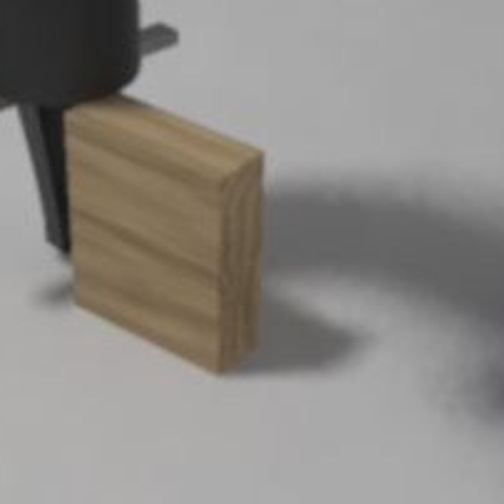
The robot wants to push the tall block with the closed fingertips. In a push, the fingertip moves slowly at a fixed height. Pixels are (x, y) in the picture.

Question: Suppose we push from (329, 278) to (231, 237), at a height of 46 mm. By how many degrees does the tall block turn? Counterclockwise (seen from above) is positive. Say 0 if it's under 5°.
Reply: 0
